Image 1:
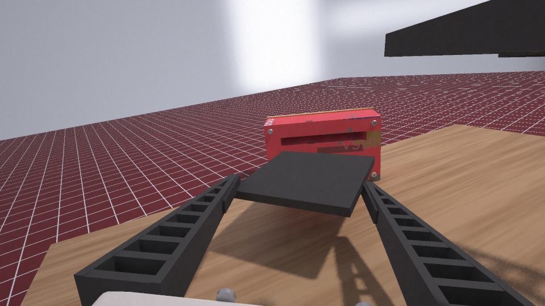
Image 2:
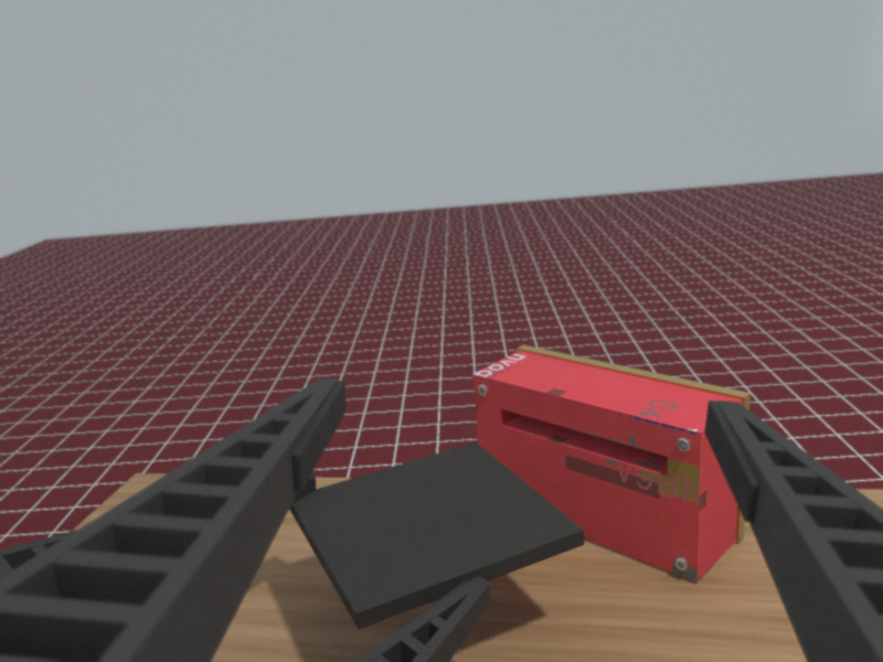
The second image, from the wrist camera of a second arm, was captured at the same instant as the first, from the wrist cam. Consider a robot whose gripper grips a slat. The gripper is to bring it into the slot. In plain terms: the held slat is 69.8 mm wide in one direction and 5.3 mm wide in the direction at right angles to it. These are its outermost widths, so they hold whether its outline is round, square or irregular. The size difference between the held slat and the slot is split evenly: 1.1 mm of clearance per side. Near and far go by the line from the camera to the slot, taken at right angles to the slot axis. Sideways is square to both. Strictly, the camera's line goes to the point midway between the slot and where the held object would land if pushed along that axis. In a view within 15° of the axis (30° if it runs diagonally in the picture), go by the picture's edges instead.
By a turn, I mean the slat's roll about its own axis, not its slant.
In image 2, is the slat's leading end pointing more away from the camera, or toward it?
away
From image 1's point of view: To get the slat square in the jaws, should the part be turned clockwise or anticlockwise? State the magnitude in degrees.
clockwise, 7°
